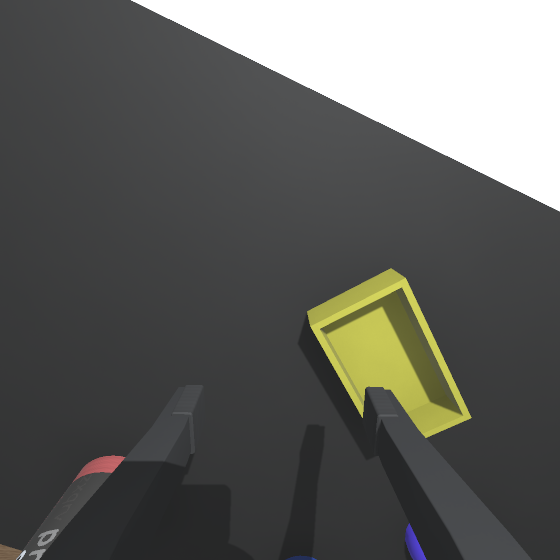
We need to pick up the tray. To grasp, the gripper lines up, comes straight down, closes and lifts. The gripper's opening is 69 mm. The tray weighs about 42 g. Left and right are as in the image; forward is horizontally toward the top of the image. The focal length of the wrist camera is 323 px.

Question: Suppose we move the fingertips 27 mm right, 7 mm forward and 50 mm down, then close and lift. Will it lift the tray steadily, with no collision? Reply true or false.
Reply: false
